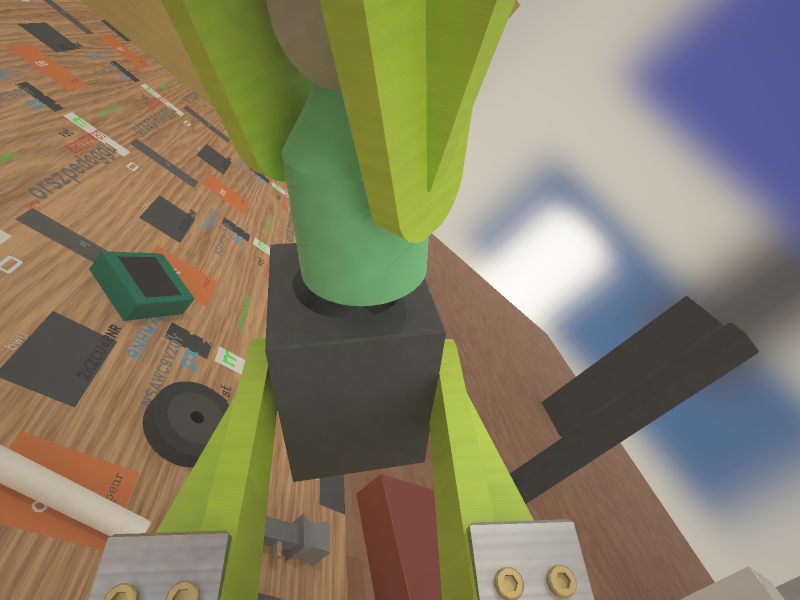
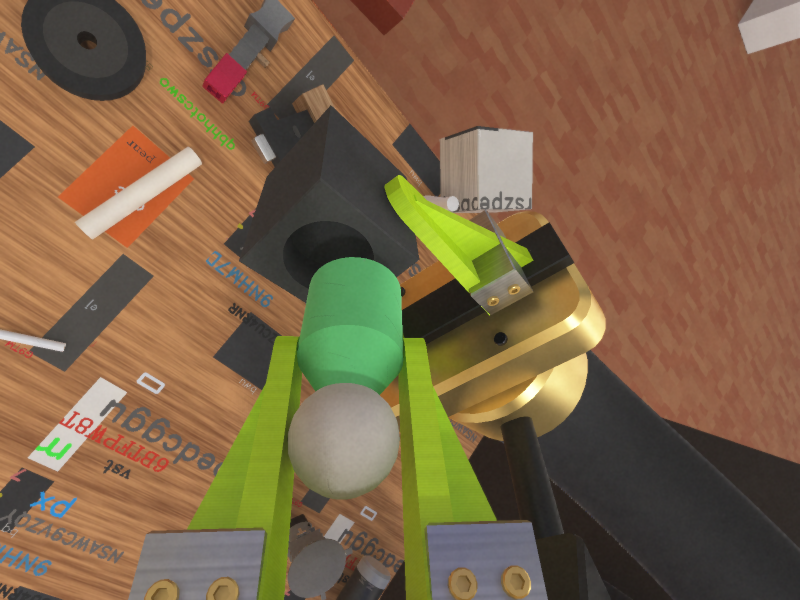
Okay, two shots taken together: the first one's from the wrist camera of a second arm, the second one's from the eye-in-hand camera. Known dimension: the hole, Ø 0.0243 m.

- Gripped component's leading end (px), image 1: (364, 267)
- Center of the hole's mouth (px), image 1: (349, 280)
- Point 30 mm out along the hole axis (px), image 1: (345, 143)
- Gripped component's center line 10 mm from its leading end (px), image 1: (362, 221)
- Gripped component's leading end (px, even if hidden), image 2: (355, 292)
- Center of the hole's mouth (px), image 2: (328, 259)
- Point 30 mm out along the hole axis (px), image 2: (321, 342)
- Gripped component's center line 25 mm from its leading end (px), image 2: (349, 368)
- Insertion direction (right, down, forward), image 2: [-0.06, -0.68, 0.73]
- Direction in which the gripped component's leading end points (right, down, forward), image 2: [-0.02, -0.69, 0.72]
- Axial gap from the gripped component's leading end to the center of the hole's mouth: 9.0 mm
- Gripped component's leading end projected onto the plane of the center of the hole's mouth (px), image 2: (355, 270)
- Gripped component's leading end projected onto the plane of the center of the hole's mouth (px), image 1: (364, 303)

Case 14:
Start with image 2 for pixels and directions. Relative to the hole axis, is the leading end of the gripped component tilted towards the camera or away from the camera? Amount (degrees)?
1° towards

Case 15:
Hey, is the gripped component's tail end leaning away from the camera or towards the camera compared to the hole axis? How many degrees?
1° away

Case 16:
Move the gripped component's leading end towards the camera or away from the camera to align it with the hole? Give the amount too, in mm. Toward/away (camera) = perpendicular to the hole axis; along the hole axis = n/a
3.2 mm towards

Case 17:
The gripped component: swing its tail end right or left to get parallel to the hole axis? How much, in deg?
2° right

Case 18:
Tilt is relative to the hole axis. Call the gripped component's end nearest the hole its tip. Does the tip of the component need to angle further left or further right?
Further left

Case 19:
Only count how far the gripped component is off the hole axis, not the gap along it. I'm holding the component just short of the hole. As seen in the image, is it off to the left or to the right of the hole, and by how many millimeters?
To the right, 7.5 mm

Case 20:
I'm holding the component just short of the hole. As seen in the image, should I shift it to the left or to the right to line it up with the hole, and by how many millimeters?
To the left, 7.5 mm

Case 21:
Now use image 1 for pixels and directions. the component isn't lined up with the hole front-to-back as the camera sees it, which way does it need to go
back, away from the camera

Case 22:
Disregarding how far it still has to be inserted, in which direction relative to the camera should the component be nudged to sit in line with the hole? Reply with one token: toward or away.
away
